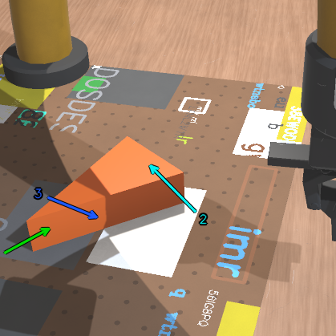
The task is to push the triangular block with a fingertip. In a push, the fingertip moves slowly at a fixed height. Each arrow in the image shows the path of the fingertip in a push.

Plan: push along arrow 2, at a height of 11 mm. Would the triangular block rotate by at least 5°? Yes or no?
Yes
